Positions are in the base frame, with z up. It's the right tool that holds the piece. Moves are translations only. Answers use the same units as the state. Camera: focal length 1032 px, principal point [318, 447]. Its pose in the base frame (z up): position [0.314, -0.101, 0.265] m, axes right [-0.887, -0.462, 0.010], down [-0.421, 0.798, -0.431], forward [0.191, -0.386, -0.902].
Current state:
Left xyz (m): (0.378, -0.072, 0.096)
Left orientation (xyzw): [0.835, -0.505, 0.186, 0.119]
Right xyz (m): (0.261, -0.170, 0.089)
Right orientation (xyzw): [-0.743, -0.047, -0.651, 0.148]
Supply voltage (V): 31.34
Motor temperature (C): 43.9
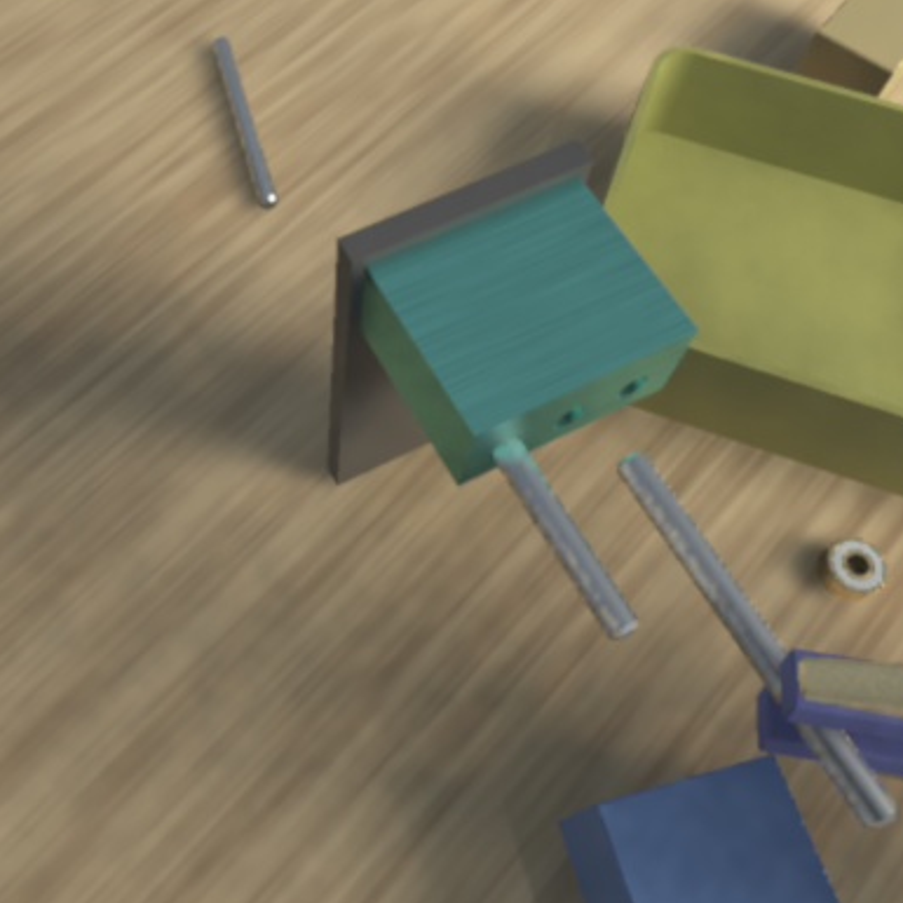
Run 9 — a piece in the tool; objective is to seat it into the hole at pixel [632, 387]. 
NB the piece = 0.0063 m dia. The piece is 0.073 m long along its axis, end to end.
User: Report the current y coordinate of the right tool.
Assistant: -0.170

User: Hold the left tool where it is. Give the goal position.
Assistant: (0.378, -0.072, 0.096)
